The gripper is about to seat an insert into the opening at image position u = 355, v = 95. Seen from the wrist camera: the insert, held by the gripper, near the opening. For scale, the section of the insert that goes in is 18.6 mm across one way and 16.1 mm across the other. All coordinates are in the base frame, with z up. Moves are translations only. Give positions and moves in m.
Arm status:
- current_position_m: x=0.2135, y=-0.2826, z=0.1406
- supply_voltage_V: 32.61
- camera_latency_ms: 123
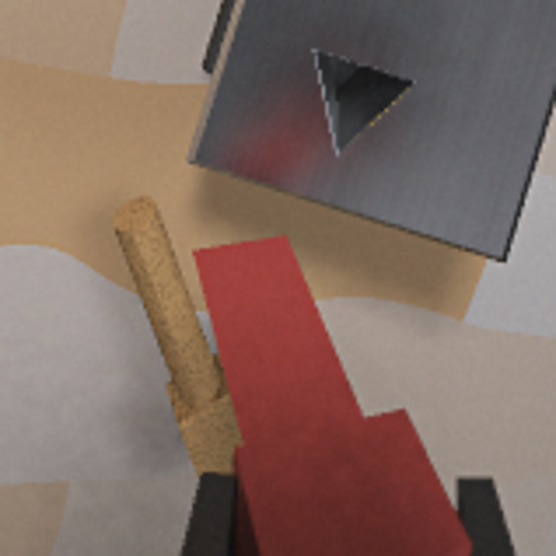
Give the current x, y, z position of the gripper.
x=0.2135, y=-0.2826, z=0.1406
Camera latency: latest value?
123 ms
